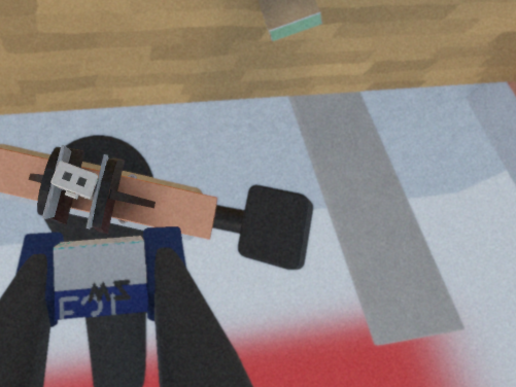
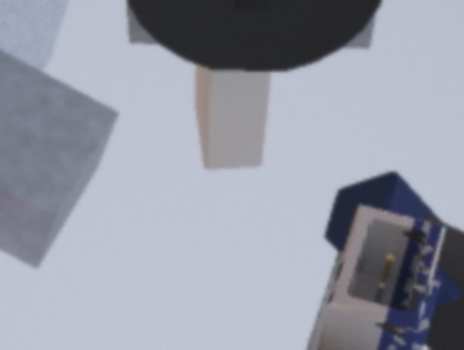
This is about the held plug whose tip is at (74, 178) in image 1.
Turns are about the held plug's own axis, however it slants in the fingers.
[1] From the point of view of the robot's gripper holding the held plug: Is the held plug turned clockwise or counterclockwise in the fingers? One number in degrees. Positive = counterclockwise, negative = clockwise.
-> 7.4
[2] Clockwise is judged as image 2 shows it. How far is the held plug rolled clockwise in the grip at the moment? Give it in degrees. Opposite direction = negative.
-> -7.4
